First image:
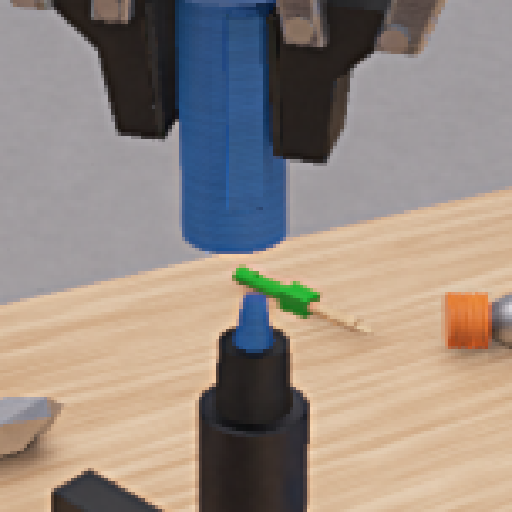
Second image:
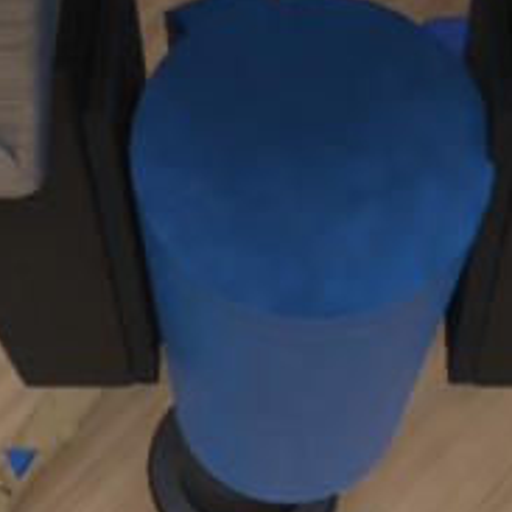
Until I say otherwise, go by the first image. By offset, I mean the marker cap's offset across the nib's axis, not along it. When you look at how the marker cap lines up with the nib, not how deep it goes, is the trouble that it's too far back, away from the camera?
Yes

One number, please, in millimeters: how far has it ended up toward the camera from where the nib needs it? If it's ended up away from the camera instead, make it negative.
-3.1 mm

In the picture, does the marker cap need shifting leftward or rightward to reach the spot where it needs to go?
It needs shifting rightward.
